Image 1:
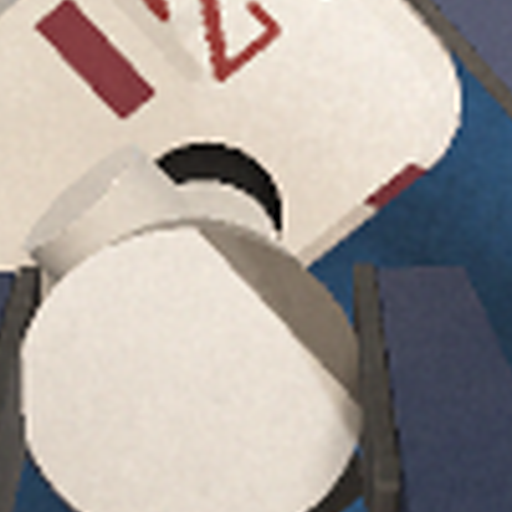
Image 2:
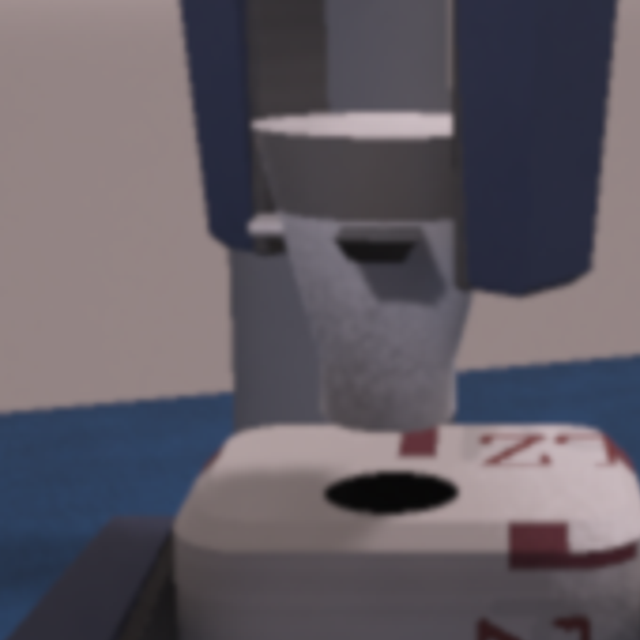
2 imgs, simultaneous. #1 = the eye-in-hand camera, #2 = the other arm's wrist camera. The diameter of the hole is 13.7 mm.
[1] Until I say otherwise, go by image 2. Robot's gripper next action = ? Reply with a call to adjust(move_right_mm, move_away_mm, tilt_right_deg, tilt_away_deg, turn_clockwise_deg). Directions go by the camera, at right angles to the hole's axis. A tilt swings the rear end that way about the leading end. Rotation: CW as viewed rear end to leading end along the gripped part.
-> adjust(0.2, 0.2, 0, -1, 0)
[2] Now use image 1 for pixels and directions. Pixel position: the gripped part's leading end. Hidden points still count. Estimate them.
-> x=204, y=250
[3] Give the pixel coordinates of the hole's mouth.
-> x=206, y=213
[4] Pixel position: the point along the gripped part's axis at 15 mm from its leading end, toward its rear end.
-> x=198, y=318
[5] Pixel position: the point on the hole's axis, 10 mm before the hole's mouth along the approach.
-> x=203, y=255
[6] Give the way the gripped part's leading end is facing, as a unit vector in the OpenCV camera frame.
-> [0.01, -0.25, 0.97]
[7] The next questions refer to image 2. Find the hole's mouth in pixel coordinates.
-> x=391, y=492
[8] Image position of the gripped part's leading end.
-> x=388, y=415
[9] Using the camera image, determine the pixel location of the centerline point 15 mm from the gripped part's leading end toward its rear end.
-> x=388, y=267
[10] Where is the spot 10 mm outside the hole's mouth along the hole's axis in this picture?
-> x=390, y=396
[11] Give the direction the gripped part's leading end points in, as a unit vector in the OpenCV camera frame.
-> [-0.01, 0.98, 0.20]
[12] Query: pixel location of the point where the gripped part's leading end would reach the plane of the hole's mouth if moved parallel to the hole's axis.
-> x=389, y=492
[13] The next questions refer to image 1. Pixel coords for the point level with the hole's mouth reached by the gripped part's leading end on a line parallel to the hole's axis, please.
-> x=206, y=216
